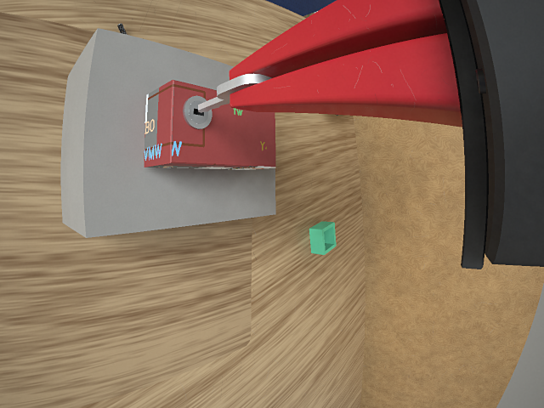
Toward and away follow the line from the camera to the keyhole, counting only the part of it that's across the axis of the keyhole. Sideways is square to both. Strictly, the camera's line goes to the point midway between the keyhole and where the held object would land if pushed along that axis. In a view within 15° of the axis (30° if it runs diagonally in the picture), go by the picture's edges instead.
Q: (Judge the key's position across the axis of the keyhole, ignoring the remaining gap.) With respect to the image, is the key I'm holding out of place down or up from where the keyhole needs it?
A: up

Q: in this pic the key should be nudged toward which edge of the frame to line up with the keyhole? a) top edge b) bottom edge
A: b

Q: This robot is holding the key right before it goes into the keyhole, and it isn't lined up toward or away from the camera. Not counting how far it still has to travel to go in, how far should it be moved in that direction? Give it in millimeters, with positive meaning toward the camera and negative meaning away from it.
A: -2.5 mm

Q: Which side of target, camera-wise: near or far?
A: Near.
